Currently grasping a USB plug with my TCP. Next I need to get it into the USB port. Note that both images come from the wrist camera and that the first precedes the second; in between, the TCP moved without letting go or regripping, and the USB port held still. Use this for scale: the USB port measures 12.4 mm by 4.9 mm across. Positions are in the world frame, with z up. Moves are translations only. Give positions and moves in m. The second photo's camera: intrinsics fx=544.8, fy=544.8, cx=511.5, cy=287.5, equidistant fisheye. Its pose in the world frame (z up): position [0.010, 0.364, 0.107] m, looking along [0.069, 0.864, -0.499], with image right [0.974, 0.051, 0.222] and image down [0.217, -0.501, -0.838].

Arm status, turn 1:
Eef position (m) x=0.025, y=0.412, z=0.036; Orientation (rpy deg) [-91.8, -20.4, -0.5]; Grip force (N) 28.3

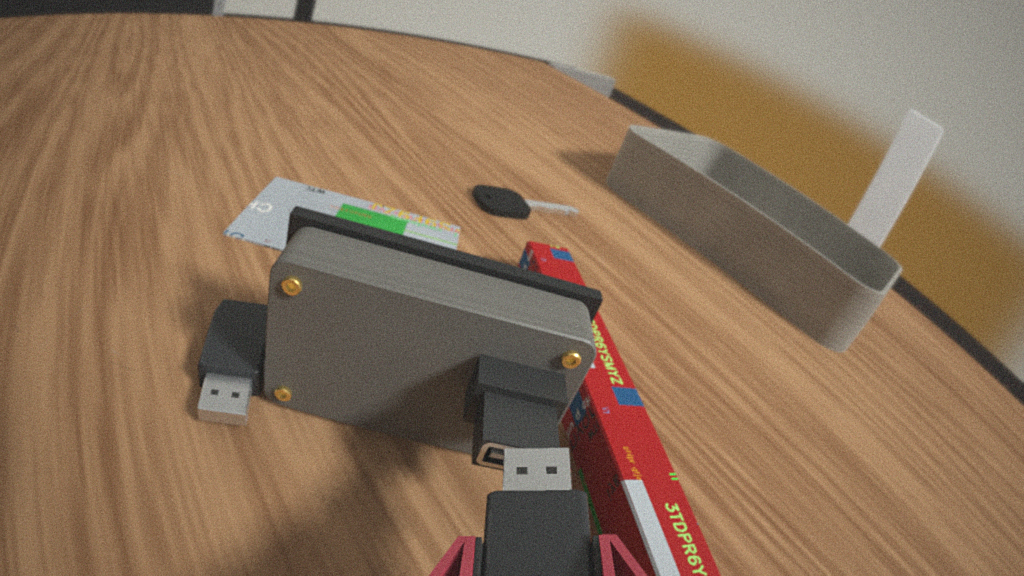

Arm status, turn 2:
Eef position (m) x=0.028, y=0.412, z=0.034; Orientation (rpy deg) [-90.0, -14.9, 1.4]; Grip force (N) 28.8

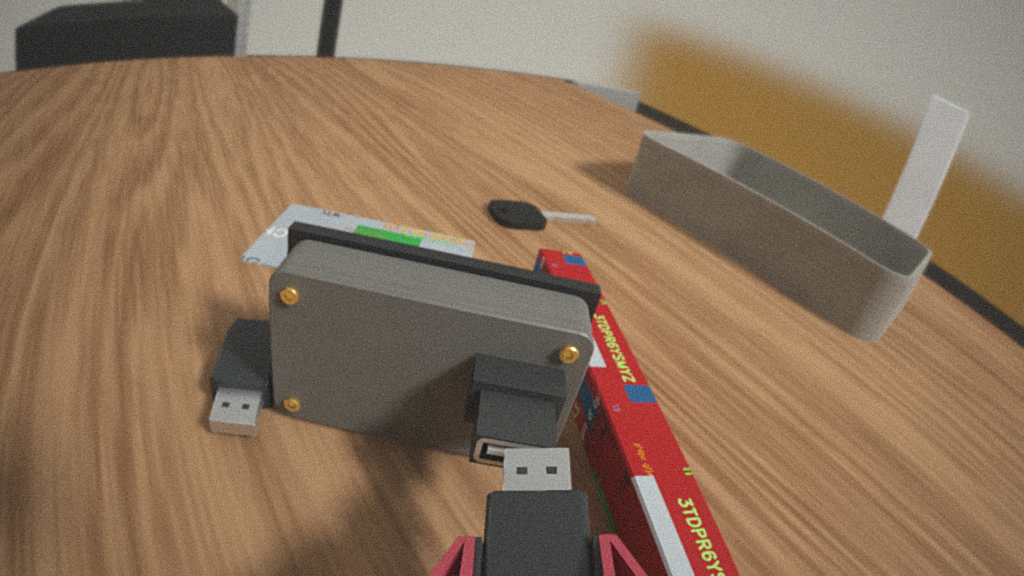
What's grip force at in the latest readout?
28.8 N
